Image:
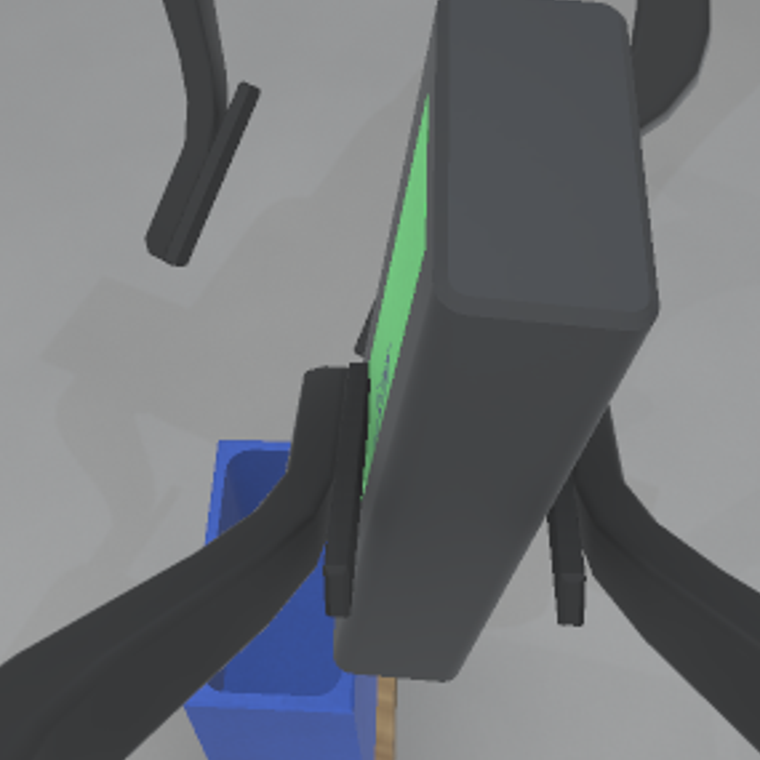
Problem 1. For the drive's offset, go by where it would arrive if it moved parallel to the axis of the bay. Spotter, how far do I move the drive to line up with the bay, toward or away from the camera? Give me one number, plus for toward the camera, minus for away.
-2.7 mm

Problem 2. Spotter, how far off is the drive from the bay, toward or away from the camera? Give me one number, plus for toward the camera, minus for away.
+2.7 mm

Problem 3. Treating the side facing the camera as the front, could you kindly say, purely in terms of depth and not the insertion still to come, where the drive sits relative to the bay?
In front of it

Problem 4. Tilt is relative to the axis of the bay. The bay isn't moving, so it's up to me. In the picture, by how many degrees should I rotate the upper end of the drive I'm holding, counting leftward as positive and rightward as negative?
8°

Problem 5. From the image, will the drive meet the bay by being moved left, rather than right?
Yes

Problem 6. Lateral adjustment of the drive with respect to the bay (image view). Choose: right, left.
Left

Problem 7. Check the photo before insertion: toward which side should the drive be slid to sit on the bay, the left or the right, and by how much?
The left, 15.2 mm

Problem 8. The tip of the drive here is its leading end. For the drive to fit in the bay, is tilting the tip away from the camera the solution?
No

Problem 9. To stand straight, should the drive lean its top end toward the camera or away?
away
